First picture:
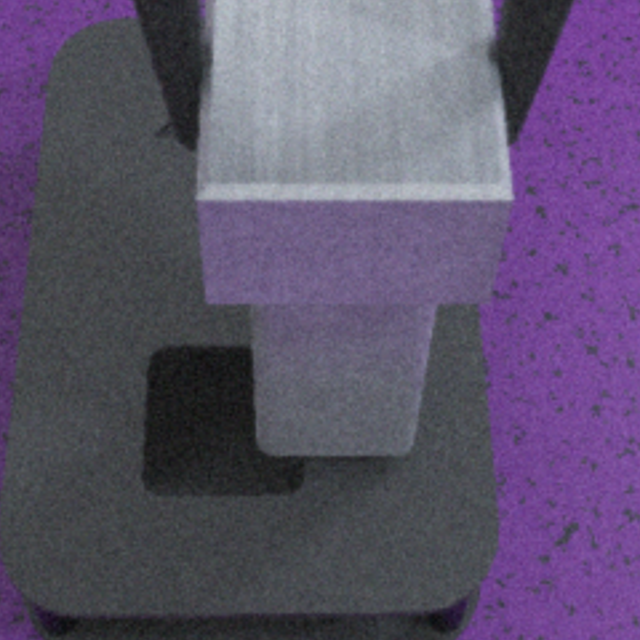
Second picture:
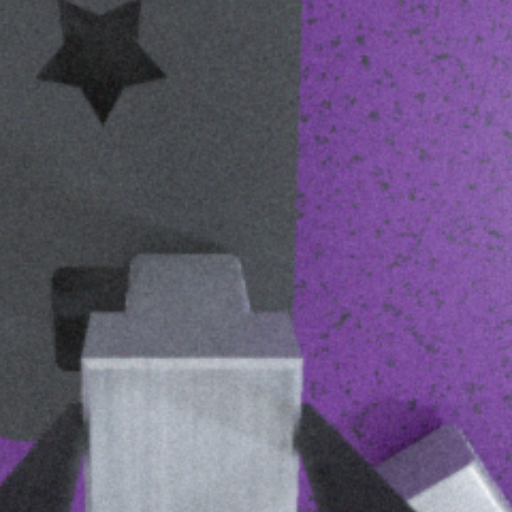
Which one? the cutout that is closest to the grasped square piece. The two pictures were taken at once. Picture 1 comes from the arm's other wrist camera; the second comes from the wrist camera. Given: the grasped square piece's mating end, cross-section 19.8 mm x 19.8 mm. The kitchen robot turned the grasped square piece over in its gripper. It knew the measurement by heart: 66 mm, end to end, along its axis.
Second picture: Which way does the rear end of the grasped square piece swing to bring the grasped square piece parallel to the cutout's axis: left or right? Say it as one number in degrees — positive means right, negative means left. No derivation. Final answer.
0.3
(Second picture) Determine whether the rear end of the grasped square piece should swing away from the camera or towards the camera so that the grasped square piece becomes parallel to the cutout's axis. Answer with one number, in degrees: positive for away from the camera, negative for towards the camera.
1.1
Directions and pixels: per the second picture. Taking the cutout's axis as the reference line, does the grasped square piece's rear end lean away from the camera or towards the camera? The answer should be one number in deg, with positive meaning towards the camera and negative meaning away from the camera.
1.1
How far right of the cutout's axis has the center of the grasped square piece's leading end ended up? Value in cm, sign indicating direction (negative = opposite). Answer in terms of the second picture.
1.39
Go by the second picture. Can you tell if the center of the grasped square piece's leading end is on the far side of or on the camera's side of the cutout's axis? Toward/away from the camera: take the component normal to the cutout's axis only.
Camera's side
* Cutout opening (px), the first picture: (224,418)
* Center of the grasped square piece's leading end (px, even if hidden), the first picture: (334,384)
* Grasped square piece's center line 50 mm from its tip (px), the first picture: (345,167)
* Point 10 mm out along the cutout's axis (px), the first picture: (221,385)
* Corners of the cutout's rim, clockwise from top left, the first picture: (148,346), (302,345), (305,495), (140,496)
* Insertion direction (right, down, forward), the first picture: [0.00, 0.59, 0.81]
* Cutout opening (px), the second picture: (108,319)
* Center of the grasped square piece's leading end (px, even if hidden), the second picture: (185,305)
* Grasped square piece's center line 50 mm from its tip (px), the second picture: (189,412)
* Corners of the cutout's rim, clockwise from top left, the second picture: (50,267), (163,265), (164,370), (55,371)
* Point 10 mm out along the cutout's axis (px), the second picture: (106,338)
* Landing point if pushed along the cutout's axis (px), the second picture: (185,301)
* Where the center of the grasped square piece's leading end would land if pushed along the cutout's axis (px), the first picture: (333,392)
